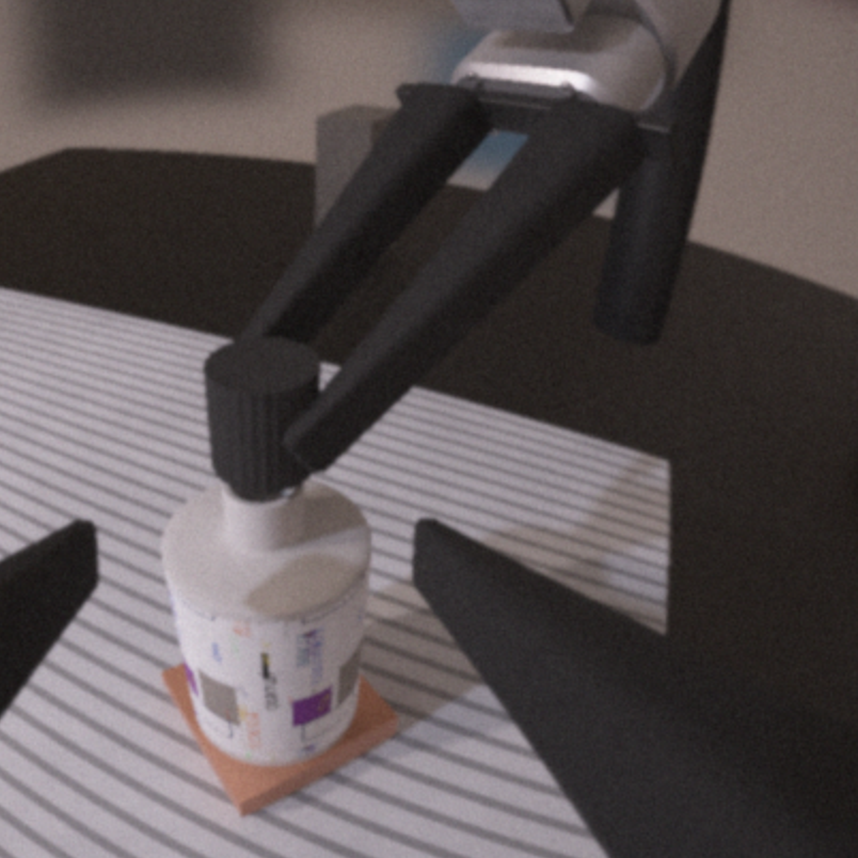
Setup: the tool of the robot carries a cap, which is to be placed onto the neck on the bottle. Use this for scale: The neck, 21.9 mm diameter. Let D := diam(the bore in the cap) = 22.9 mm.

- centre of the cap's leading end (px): (264,459)
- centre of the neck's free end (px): (262,481)
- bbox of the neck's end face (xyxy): [223, 459, 302, 506]
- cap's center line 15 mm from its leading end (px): (263,410)
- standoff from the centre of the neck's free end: 8 mm
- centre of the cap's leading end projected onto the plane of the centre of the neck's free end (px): (266,485)
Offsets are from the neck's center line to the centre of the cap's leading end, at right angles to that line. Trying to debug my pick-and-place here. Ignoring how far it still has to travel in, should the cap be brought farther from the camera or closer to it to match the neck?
Farther
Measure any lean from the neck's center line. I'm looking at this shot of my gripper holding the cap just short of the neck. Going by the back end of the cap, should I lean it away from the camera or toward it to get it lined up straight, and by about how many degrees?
Away from the camera, 2°
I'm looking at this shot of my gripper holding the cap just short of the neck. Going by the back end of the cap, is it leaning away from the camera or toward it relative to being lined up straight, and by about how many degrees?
Toward the camera, 2°
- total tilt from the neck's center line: 3°
